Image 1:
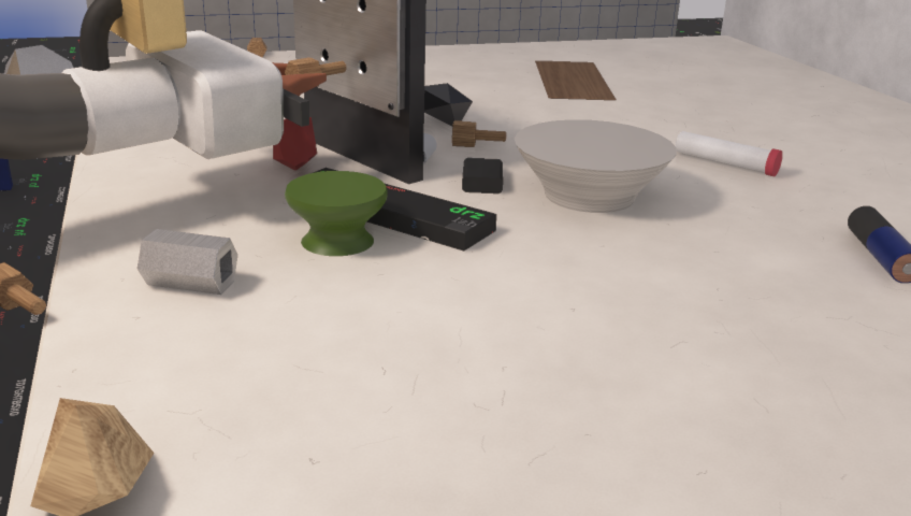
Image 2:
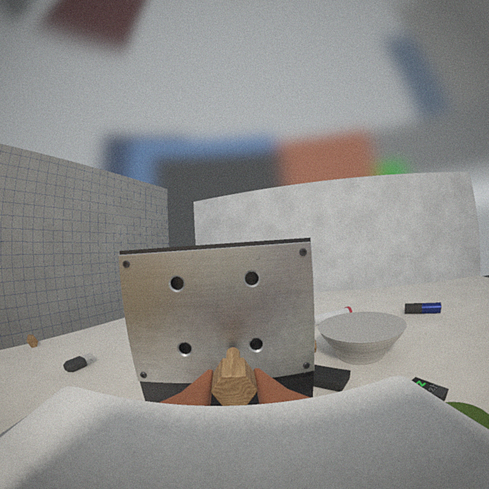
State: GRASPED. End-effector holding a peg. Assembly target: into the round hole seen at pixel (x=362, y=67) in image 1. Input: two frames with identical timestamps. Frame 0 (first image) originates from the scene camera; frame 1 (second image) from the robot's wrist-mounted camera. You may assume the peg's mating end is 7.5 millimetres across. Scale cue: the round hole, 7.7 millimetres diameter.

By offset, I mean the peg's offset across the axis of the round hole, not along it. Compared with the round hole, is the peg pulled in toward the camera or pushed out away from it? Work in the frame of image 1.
Pushed out
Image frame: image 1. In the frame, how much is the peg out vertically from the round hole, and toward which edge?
2.4 mm, toward the top edge
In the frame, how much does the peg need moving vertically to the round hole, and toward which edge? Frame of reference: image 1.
2.4 mm, toward the bottom edge
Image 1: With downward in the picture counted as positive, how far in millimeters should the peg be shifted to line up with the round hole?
+2.4 mm
